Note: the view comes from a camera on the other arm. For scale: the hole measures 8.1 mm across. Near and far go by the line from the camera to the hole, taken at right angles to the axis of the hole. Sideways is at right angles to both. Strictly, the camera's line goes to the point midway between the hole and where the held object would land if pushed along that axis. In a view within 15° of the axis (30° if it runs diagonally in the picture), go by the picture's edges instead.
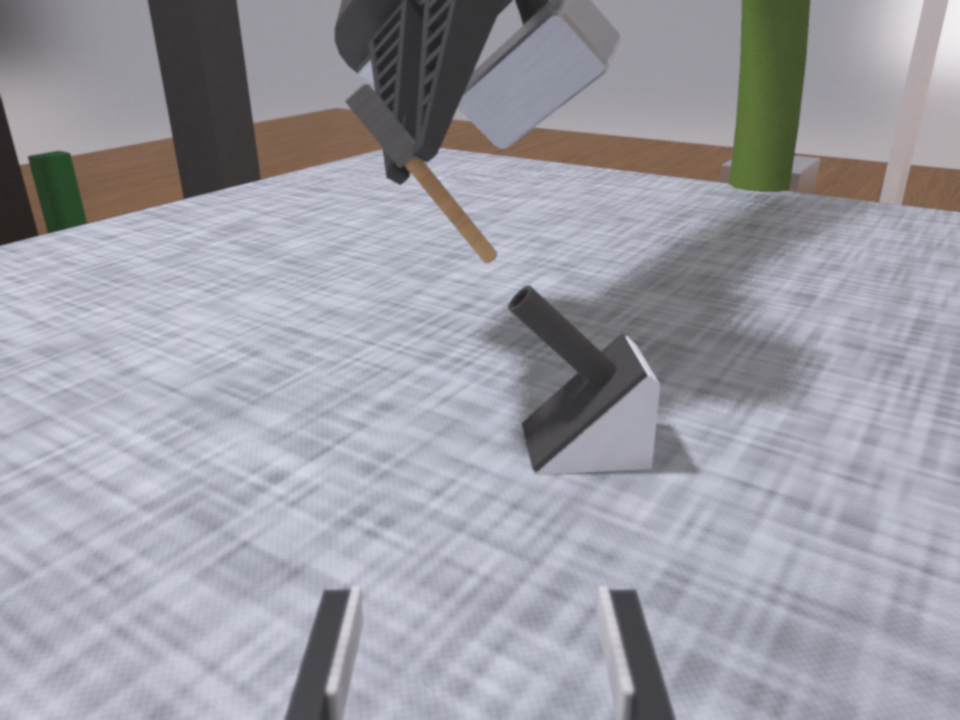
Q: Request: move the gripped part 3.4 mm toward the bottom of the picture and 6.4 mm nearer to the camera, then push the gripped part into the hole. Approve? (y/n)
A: No. Tilt the gripped part's rear end 8 degrees toward the bottom of the picture and 7 degrees nearer to the camera, pivoting on its leading end. Then make that move, and guide it straight in.
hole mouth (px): (519, 297)
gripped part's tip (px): (492, 259)
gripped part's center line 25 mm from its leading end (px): (447, 204)
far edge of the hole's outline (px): (516, 295)
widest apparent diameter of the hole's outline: 23 px
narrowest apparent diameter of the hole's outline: 8 px
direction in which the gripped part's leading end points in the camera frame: [0.63, 0.74, 0.26]
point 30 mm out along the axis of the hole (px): (458, 241)
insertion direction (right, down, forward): [0.71, 0.61, 0.35]
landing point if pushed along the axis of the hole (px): (521, 286)
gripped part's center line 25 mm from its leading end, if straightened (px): (441, 212)
